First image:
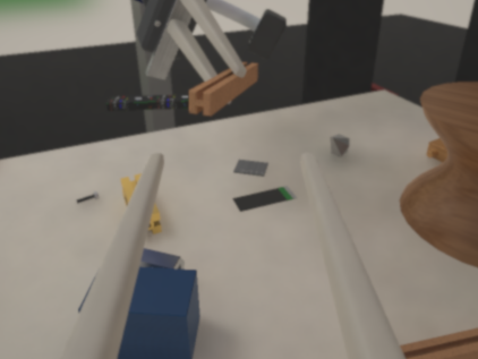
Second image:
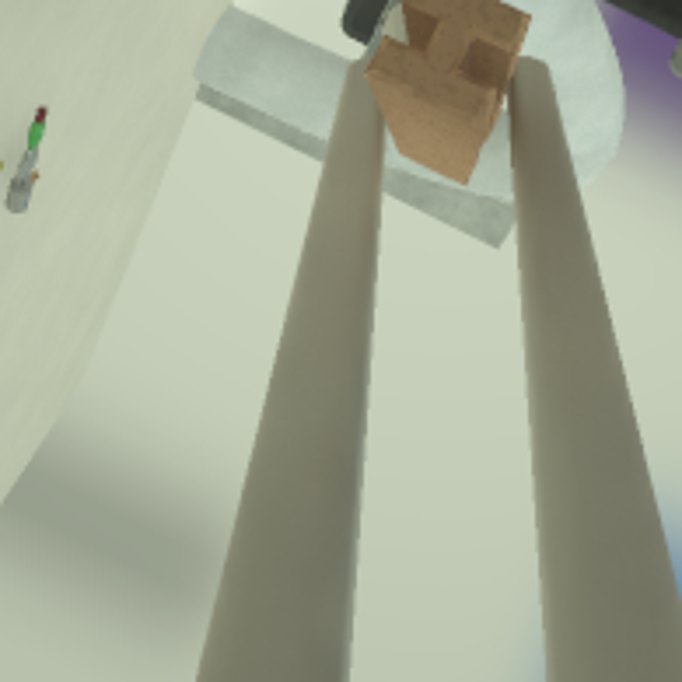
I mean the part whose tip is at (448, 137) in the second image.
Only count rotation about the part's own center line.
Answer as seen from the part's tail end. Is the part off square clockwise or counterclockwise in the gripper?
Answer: Clockwise
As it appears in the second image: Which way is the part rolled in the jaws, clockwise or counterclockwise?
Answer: Clockwise
